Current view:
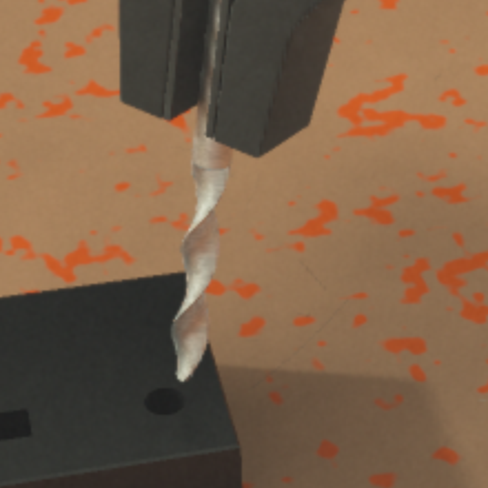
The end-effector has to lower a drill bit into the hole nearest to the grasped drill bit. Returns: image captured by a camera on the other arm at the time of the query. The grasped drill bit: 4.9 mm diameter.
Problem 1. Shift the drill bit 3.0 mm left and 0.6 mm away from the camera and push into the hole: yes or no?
No. Swing the drill bit's top 9° left and 6° towards the camera, pivoting on its lower end. Then make that move, and slide it straight in.
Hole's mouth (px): (164, 401)
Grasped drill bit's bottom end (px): (185, 370)
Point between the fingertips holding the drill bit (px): (215, 112)
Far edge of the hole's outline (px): (164, 387)
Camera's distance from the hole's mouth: 23.8 cm
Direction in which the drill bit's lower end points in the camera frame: [-0.17, 0.79, 0.59]
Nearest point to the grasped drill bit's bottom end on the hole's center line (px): (162, 369)
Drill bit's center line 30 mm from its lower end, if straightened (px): (172, 185)
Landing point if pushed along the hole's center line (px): (187, 402)
